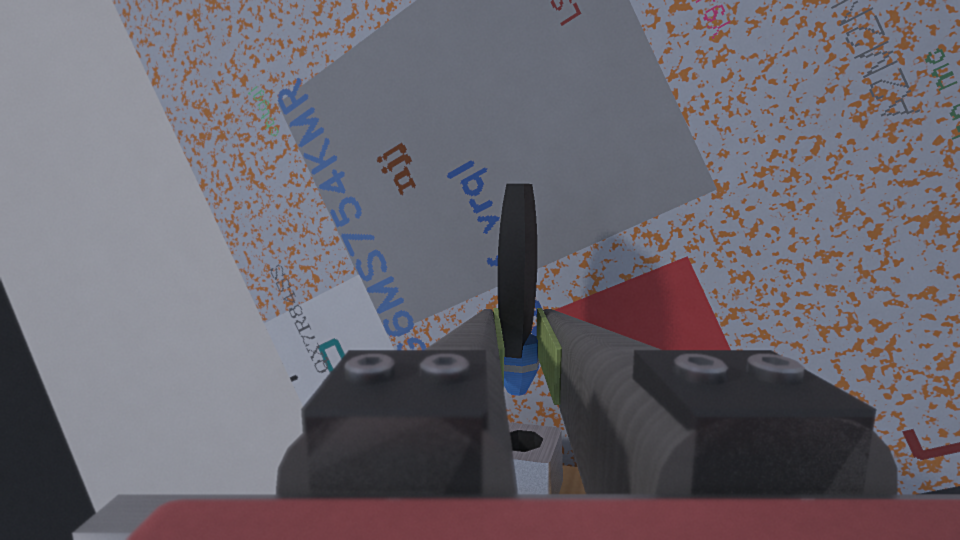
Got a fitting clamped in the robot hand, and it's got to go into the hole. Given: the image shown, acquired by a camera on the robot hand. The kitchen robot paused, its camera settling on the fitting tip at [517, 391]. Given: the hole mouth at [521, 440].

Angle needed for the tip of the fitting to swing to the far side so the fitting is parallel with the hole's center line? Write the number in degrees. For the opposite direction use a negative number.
-1

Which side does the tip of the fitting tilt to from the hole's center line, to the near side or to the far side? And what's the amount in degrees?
far side, 1°

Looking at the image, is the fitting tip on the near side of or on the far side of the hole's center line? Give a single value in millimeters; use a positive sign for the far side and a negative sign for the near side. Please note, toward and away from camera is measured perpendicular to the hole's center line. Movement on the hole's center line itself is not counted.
-4.0

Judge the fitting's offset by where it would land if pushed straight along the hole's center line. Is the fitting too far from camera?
No

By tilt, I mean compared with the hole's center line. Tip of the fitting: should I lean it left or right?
Right.

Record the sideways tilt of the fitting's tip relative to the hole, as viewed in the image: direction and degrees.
Left, 3°

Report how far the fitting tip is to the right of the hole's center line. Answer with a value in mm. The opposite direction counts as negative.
-0.5

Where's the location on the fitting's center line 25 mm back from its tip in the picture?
[518, 300]

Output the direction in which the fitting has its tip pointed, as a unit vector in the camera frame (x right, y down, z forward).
[0.00, 0.99, 0.17]

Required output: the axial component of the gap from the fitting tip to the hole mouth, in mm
16.1 mm
